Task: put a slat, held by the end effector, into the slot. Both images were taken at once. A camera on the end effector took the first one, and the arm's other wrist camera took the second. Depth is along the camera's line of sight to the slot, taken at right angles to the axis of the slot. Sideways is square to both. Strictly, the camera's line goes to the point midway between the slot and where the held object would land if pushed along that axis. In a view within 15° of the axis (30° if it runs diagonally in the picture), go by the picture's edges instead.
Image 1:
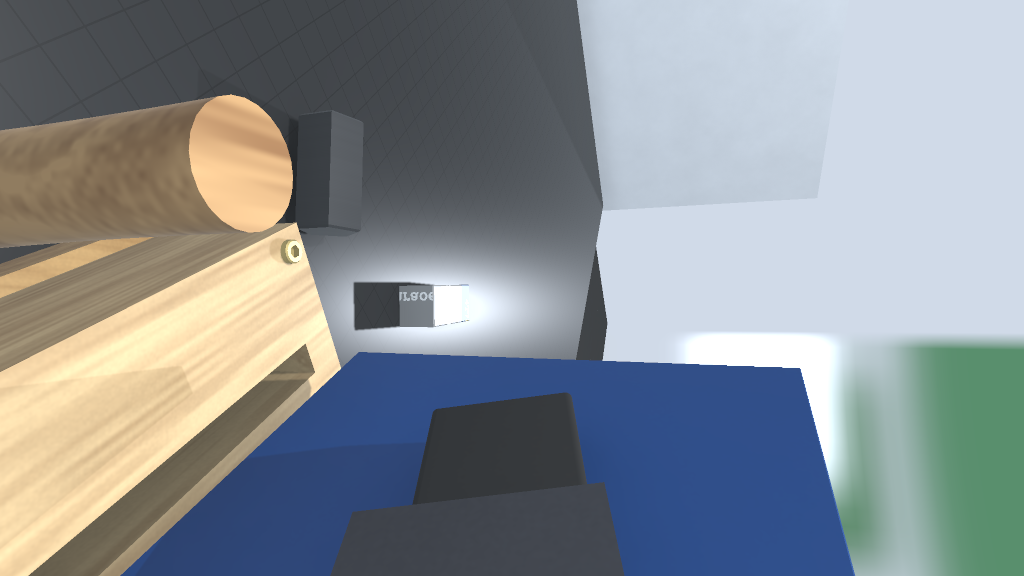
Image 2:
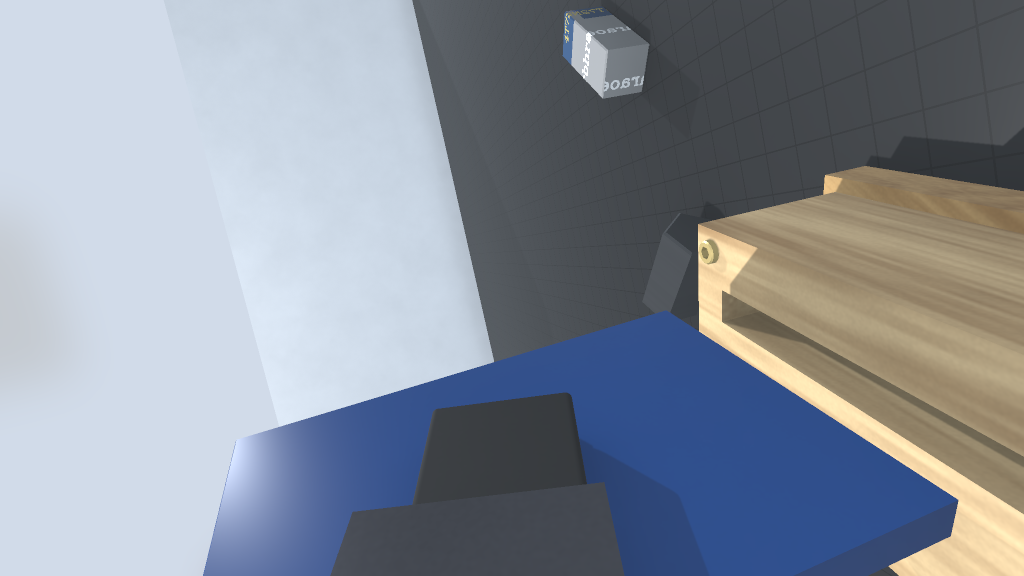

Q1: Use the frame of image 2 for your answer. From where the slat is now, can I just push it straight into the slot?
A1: Yes. It's lined up and straight, so push it straight in.
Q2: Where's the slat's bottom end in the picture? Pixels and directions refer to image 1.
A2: [268, 453]
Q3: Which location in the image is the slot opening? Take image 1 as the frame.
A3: [209, 447]
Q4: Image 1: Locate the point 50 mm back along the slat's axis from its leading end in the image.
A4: [515, 483]
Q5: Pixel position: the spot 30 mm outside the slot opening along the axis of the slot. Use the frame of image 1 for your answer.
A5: [339, 460]
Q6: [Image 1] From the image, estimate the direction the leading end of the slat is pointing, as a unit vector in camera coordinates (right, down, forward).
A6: [-0.94, 0.01, 0.34]
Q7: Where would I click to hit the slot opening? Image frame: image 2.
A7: [834, 373]
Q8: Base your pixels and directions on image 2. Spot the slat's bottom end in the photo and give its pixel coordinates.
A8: [769, 390]
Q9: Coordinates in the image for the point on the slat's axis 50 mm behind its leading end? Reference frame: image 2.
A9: [508, 484]
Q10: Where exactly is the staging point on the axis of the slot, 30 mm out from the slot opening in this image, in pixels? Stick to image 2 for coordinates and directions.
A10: [691, 418]
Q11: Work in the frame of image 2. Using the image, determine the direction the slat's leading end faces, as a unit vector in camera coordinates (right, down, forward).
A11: [0.94, -0.25, 0.23]
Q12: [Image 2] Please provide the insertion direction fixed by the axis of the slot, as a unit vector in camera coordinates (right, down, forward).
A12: [0.95, -0.23, 0.20]
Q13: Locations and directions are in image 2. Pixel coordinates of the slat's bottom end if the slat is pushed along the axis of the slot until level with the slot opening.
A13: [833, 370]
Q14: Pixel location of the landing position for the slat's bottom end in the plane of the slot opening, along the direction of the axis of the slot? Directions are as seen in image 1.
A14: [211, 448]
